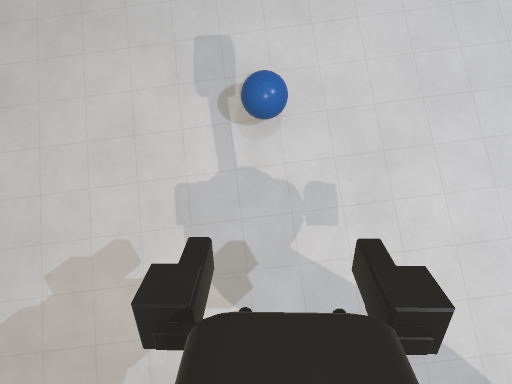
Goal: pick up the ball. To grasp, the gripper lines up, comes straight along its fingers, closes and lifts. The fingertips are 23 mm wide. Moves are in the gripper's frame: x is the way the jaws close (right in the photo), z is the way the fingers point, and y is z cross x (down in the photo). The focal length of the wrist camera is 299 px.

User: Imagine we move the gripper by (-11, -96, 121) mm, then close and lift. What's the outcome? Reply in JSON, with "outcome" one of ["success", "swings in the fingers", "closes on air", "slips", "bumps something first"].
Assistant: {"outcome": "closes on air"}

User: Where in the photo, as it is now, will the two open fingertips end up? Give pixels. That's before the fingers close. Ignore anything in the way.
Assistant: (214, 54) and (314, 53)

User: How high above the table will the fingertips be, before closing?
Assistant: 43 mm
